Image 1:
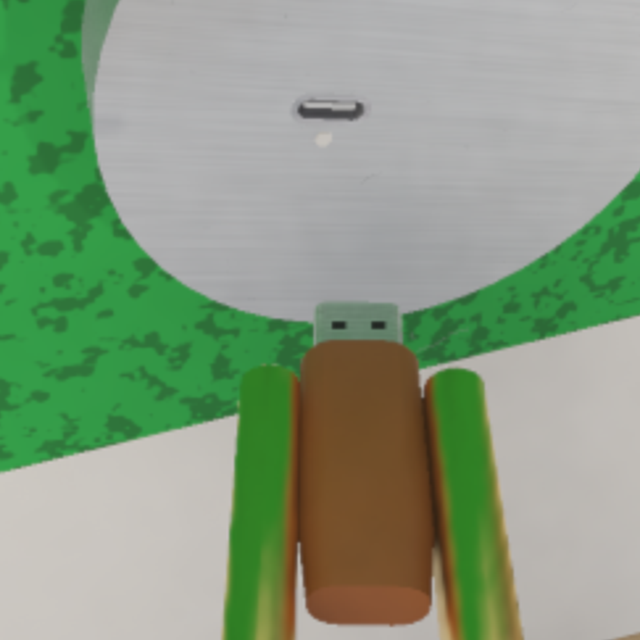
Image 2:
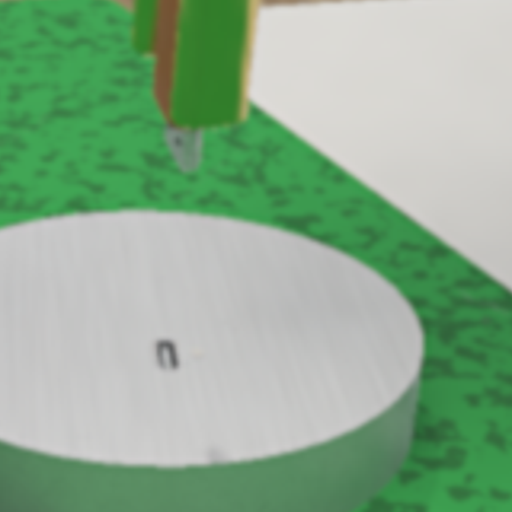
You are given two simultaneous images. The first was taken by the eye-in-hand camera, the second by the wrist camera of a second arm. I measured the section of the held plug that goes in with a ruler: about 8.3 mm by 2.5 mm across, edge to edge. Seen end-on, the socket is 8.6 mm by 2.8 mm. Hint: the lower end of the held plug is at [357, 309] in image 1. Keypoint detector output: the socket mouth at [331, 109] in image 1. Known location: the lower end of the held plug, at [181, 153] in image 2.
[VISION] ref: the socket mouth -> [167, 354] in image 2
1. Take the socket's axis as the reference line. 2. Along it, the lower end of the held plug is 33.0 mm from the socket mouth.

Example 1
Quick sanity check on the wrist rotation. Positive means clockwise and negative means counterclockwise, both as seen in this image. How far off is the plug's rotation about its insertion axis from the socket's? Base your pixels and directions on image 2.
-13.2°
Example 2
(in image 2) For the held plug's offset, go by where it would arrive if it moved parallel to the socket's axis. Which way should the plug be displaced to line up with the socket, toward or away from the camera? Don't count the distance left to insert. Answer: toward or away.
away
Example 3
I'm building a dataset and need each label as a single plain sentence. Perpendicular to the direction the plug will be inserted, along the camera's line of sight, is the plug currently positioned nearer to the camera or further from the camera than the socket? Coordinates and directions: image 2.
It is positioned nearer to the camera.
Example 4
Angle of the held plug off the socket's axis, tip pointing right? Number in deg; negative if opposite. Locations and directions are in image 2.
-2.2
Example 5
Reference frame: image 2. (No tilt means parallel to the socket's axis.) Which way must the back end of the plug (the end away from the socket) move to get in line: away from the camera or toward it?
Away from the camera
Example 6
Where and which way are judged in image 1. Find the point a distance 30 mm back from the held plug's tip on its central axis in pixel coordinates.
[367, 595]
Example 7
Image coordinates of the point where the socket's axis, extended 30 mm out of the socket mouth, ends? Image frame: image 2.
[174, 155]
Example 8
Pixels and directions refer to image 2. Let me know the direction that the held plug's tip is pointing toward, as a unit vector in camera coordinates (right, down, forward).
[-0.07, 0.73, 0.68]
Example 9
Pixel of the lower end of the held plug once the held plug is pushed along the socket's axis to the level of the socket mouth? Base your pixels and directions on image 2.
[172, 378]
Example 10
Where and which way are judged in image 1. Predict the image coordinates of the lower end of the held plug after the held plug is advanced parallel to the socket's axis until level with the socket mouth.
[279, 107]
